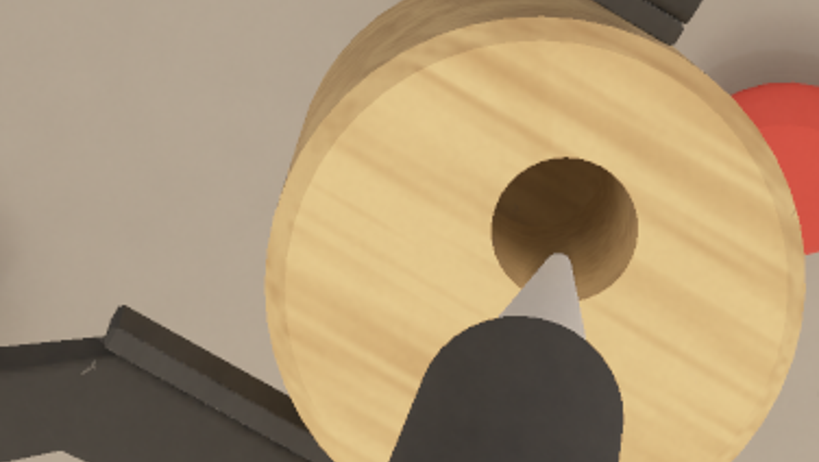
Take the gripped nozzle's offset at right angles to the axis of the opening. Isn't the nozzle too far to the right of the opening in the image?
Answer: No
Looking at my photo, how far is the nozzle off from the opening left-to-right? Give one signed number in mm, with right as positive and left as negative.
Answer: -1.5 mm
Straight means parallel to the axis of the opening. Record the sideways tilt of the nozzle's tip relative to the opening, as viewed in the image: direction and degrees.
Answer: Right, 7°
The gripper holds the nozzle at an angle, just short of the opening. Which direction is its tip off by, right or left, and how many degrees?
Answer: Right, 7 degrees
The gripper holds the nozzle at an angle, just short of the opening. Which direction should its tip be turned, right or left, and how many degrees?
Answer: Left, 7 degrees
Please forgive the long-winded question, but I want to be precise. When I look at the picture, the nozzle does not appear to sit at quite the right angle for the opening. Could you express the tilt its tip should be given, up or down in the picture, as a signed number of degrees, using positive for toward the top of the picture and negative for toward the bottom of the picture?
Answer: -3°
